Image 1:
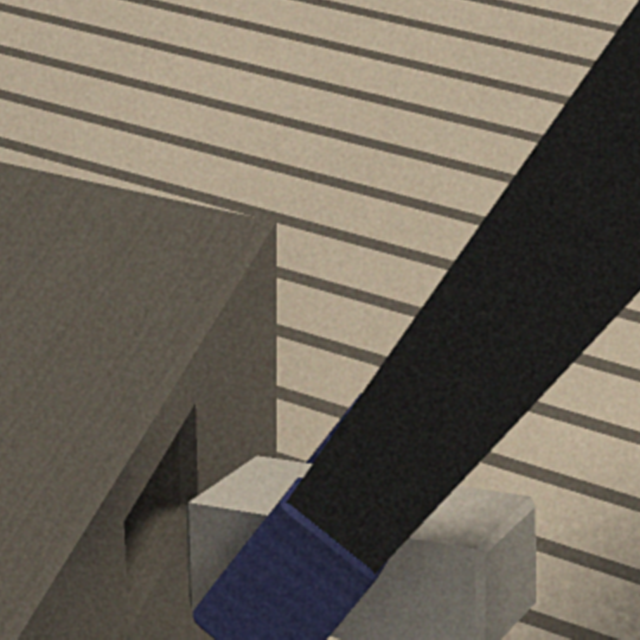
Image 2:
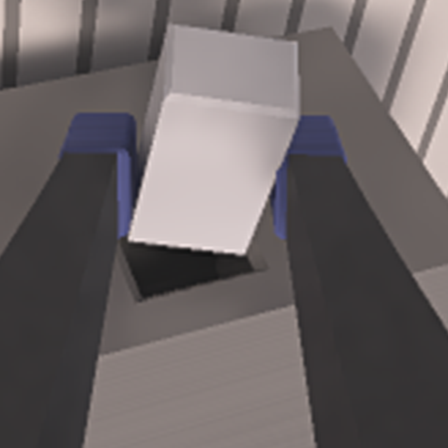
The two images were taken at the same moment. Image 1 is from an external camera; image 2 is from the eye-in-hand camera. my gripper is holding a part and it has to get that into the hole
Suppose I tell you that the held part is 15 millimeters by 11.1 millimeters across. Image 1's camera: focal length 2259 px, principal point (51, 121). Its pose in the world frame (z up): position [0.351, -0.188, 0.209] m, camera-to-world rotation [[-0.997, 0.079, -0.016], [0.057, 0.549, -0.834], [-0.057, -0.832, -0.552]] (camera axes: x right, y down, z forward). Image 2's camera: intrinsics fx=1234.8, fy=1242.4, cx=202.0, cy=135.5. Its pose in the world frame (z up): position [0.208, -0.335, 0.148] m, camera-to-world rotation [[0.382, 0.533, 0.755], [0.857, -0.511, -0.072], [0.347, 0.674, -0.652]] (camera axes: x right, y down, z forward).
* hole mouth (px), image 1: (163, 514)
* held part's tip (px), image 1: (219, 530)
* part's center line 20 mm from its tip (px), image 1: (406, 561)
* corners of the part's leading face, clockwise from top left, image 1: (186, 505), (248, 463), (250, 553), (189, 600)
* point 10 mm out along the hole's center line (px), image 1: (255, 540)
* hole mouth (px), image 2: (184, 244)
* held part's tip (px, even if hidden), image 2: (187, 213)
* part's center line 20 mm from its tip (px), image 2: (216, 122)
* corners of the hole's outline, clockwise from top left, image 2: (114, 225), (223, 200), (255, 263), (142, 292)
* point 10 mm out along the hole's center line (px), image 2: (188, 193)
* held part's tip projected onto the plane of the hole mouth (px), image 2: (184, 244)
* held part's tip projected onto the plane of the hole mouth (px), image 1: (162, 514)
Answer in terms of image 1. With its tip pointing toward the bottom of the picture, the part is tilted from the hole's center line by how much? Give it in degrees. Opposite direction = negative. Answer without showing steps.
5.2
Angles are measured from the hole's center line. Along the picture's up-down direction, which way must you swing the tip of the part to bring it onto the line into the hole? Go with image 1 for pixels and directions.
Upward
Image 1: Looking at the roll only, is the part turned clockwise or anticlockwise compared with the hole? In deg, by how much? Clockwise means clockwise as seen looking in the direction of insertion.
21.0° clockwise
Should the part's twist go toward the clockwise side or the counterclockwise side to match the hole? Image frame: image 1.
counterclockwise
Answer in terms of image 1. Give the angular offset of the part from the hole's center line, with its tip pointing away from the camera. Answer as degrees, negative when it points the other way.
9.9
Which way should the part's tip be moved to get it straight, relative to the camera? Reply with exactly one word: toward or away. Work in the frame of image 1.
toward
